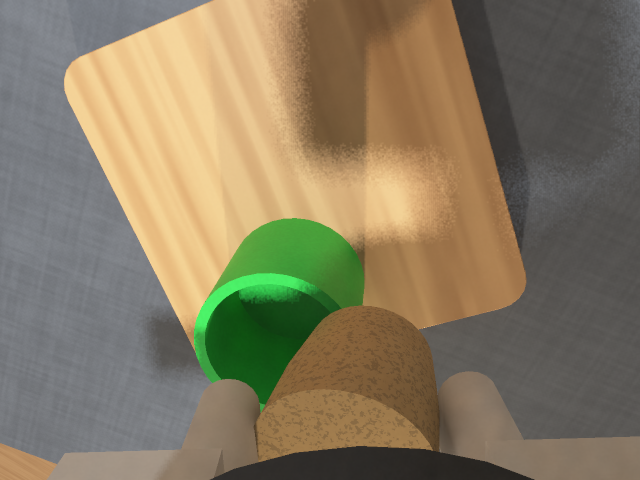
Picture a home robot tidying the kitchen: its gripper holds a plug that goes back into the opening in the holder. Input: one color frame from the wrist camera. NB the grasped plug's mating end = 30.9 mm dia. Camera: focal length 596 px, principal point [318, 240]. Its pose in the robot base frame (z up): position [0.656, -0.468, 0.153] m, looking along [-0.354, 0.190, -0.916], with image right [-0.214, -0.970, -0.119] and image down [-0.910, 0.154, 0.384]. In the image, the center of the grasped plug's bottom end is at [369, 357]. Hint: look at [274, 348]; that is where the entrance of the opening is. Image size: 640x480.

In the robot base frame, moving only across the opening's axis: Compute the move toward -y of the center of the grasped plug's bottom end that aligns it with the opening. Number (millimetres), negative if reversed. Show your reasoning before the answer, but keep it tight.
Move to the right ≈ -20.6 mm, along [-0.38, -0.93, 0.00]
Move further from the camera ≈ 4.2 mm, along [-0.93, 0.38, 0.00]
y: -20.6 × -0.93 + 4.2 × 0.38 = 20.8 mm
So: -20.8
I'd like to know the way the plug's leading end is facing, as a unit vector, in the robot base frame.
[0.06, -0.14, -0.99]
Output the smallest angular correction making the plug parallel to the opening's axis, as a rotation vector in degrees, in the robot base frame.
[8, 4, 0]
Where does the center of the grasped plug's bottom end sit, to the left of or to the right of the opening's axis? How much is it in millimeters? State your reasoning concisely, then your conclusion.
Leading end at [369, 357], opening at [274, 348]
Gap along the axis ≈ 2.1 mm
Pushed straight in, it lands at [370, 351]
Its miss has a component of 94.8 px to the right
Scale that way ≈ 4.6 px/mm
Offset = 94.8 / 4.6 = 20.6 mm
So: 20.6 mm right
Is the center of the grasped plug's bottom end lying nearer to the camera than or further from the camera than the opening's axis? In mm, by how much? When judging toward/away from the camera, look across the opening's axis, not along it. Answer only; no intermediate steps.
4.2 mm nearer
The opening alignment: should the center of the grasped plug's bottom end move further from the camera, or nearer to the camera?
further
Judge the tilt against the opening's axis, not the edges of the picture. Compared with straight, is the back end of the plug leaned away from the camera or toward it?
Away from the camera
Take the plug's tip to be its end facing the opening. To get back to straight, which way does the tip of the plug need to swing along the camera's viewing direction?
Away from the camera
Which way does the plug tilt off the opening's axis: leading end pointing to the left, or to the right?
right
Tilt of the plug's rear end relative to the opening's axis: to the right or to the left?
left
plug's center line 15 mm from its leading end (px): [357, 406]
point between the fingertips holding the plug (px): [348, 416]
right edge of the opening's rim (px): [344, 363]
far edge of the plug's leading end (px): [359, 401]
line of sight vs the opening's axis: 35°
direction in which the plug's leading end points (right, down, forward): [0.24, -0.46, 0.86]
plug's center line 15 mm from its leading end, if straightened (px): [366, 402]
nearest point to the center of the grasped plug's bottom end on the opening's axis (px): [272, 353]
